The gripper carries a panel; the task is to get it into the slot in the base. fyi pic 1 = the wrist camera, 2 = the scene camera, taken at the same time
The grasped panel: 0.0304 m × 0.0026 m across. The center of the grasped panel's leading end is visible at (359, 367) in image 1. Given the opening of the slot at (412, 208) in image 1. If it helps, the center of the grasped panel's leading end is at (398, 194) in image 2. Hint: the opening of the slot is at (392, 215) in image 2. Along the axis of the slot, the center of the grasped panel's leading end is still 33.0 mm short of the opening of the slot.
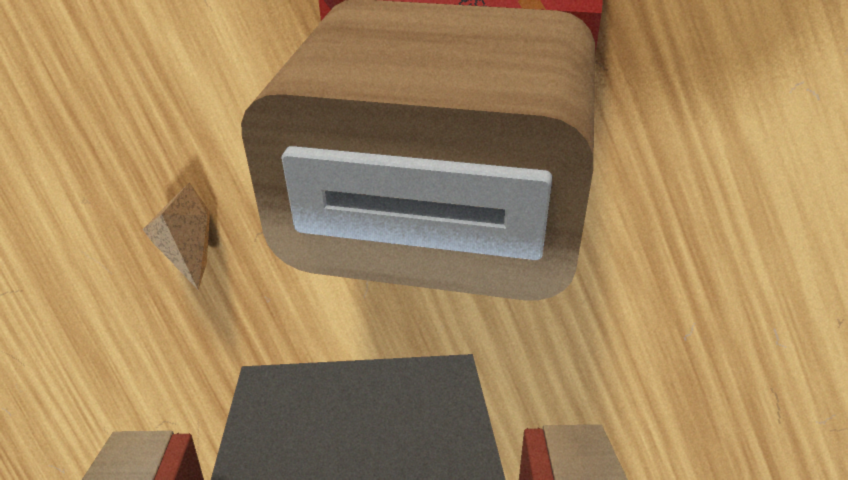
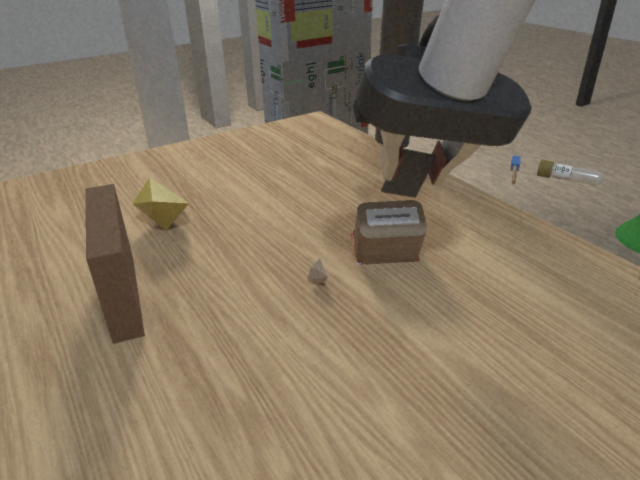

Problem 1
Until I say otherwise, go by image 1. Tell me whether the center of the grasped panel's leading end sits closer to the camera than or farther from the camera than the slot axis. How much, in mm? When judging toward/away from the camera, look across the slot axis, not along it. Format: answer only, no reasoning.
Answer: farther, 2.2 mm
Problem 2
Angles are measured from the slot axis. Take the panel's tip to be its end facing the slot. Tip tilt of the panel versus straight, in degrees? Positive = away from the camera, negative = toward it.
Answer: +19°
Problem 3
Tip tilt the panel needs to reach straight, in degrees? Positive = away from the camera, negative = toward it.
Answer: -19°
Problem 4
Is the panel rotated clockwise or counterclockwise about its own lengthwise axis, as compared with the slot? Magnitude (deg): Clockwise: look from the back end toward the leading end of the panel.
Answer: 0 degrees
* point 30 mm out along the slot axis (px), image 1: (365, 339)
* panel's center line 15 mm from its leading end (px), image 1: (358, 446)
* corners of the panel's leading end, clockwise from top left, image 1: (241, 365), (472, 353), (472, 369), (244, 381)
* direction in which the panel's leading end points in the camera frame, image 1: [-0.09, -0.43, 0.90]
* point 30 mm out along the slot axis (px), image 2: (397, 194)
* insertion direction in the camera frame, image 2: [-0.01, 0.55, 0.84]
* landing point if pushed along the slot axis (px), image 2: (393, 218)
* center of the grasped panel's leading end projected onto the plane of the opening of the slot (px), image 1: (412, 219)
